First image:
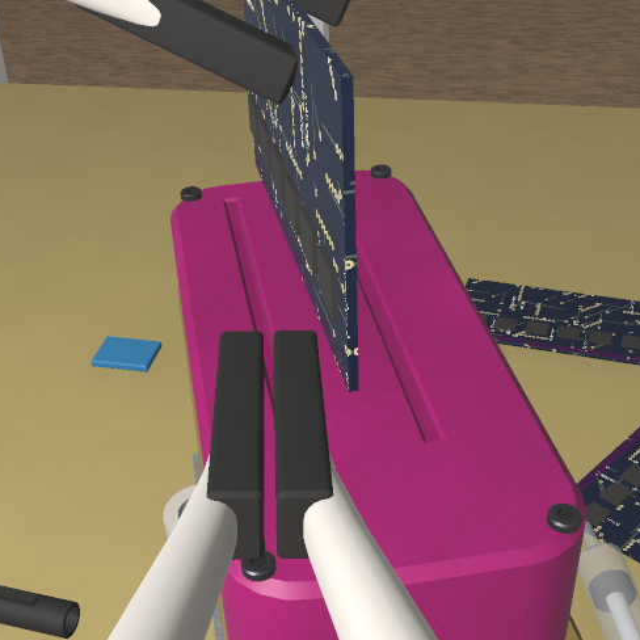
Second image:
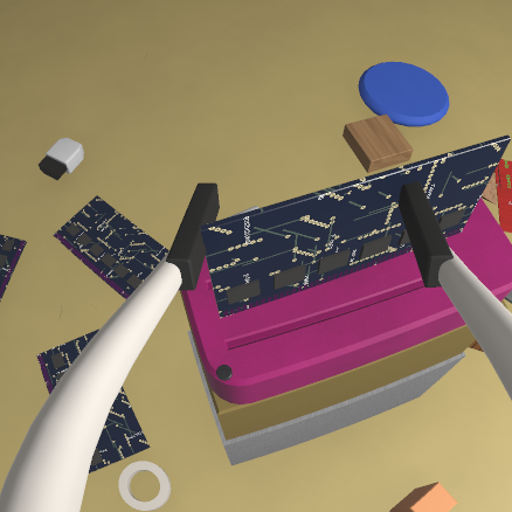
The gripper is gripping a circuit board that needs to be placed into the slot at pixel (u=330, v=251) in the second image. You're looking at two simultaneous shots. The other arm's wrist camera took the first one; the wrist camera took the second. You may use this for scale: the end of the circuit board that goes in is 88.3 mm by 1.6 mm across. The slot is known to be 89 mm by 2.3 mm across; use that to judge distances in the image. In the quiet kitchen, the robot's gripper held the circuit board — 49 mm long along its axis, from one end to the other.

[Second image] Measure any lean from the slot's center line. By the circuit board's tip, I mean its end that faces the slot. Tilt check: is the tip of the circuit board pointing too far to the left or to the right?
right
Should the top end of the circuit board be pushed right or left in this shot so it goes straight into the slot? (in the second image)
Right.
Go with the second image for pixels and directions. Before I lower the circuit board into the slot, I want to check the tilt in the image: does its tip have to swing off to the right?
No
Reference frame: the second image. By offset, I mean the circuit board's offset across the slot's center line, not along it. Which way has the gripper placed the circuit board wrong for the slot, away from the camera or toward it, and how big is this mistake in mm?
Toward the camera, 11.4 mm.
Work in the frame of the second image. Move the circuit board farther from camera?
Yes
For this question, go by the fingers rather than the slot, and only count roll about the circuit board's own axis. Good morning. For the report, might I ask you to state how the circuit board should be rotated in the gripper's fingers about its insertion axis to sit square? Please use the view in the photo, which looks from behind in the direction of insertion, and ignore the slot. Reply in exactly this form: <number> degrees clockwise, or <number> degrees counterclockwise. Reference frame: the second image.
22 degrees clockwise
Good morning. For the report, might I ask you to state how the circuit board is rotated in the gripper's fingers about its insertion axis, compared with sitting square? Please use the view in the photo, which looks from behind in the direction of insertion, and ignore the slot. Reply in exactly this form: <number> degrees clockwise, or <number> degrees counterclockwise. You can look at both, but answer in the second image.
22 degrees counterclockwise
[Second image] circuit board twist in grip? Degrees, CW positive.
-22°
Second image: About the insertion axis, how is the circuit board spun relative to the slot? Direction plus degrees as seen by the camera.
CCW 2°
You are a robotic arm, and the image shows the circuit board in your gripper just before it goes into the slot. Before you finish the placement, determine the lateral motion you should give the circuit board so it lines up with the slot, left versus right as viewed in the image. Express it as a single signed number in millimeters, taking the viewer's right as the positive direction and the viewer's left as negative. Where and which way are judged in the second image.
-8.4 mm
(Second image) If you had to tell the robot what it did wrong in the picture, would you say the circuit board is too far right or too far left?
I'd say it's too far right.
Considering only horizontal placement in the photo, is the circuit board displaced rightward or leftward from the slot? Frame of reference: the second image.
It's displaced rightward.
